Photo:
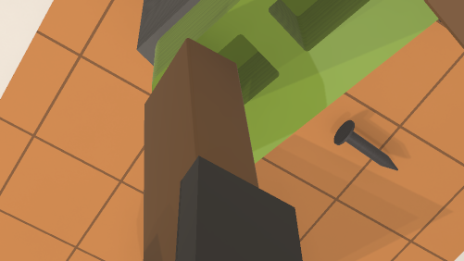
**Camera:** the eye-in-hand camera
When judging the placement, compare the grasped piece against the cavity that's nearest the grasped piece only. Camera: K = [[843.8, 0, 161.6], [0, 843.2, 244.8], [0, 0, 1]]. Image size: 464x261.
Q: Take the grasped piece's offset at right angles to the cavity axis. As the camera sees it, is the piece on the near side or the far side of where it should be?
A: the near side

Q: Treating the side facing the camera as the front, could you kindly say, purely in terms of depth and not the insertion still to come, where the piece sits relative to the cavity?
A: In front of it

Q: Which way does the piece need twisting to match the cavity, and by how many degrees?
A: Clockwise, 15°

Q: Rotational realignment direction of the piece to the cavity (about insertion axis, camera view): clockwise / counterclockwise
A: clockwise

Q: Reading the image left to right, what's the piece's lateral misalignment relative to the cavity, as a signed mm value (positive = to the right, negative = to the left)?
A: -10.0 mm

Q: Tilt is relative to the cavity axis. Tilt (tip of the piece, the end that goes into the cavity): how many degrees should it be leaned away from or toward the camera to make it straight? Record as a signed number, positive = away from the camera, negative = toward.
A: 3°

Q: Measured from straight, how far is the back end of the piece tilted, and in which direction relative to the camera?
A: 3°, away from the camera

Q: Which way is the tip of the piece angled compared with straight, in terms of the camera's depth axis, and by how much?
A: Toward the camera, 3°

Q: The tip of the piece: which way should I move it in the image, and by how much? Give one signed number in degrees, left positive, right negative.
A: -2°

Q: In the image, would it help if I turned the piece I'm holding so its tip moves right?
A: Yes

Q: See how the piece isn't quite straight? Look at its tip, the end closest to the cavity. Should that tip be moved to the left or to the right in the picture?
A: Right
